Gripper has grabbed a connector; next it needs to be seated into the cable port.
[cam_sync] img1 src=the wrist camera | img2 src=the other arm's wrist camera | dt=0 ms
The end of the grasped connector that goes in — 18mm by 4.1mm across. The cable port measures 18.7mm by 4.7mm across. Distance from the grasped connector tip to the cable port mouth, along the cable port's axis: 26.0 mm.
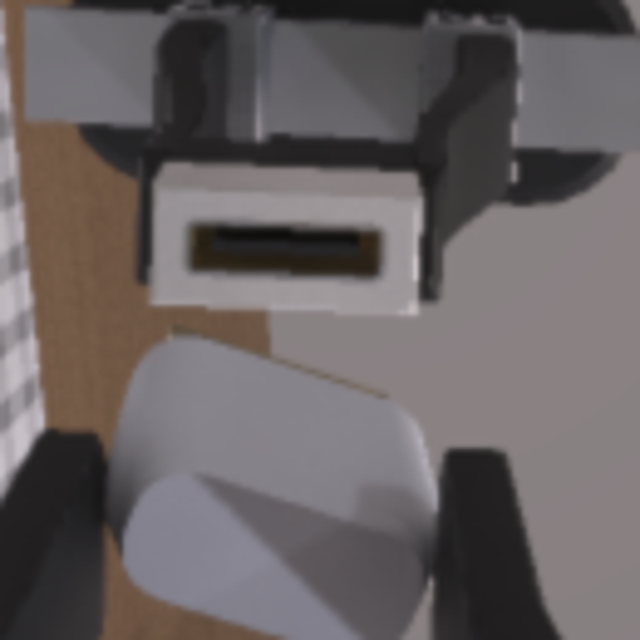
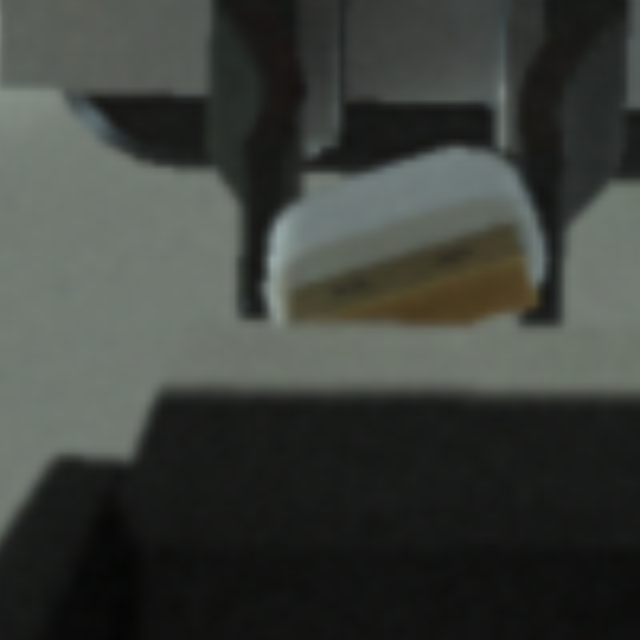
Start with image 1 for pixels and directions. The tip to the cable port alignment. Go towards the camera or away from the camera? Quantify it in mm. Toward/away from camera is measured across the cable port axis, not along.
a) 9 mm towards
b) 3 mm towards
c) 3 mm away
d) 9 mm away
b
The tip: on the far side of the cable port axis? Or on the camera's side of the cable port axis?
Far side
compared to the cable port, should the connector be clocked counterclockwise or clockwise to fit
counterclockwise
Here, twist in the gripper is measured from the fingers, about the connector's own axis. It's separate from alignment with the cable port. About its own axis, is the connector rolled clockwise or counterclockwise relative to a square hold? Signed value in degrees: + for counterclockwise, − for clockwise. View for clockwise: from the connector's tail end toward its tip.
-18
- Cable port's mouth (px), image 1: (285,250)
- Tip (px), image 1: (273,381)
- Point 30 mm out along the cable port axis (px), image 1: (271,366)
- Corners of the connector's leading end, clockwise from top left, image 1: (173,321), (390,394), (371,440), (155,369)
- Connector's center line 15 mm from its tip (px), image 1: (273,468)
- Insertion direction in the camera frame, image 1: [-0.01, -0.14, 0.99]
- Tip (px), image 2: (412,316)
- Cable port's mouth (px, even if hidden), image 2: (415,425)
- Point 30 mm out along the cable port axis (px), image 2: (414,261)
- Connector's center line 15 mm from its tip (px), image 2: (404,253)
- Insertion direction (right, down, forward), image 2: [0.06, 0.16, -0.99]
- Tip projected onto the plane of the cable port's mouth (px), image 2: (413,472)
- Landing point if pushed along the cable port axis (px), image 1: (285,278)
